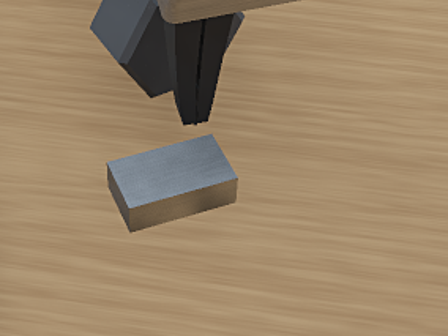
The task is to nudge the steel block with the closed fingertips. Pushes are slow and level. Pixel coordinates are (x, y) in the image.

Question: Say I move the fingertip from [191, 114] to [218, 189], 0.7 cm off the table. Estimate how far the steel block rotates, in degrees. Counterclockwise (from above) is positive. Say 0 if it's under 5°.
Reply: -51
